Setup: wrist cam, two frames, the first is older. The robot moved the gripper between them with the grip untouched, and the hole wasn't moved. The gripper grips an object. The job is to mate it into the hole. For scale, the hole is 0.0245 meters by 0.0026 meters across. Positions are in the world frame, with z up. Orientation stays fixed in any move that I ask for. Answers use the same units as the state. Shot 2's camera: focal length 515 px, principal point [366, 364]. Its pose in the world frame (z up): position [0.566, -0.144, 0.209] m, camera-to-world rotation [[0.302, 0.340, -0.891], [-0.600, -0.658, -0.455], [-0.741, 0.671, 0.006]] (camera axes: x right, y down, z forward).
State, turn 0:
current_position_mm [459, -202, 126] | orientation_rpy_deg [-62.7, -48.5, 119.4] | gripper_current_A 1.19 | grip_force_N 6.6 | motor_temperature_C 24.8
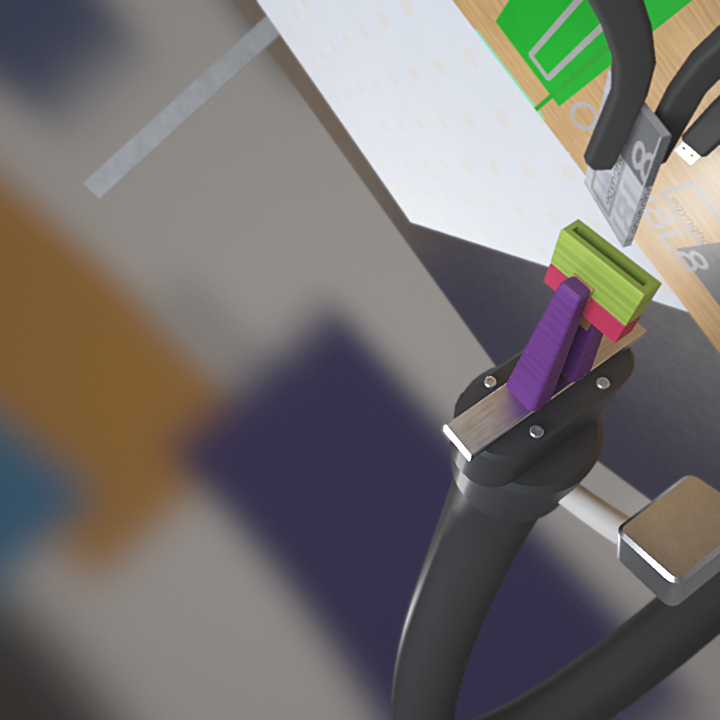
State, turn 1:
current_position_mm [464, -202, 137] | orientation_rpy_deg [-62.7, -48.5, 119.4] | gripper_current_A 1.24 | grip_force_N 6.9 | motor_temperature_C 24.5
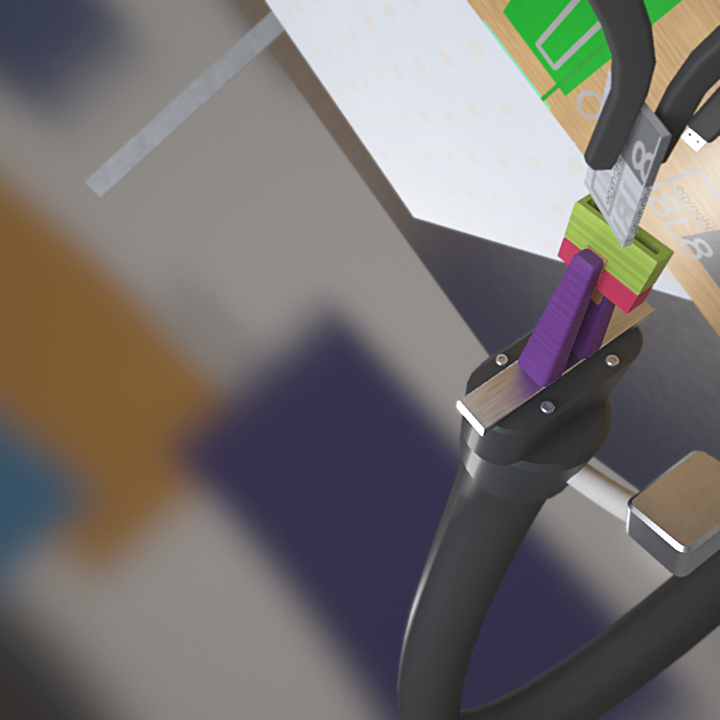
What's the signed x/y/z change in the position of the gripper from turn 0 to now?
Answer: [5, 0, 11]
